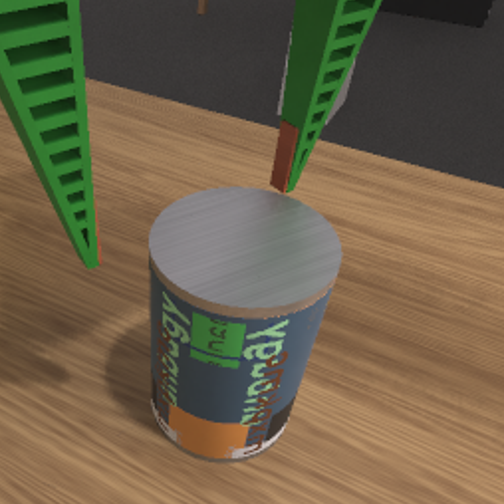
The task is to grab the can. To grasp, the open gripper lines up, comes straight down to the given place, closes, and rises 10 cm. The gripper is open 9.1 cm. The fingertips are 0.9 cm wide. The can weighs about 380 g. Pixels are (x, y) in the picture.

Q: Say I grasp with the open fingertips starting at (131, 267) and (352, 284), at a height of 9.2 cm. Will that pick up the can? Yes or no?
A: Yes
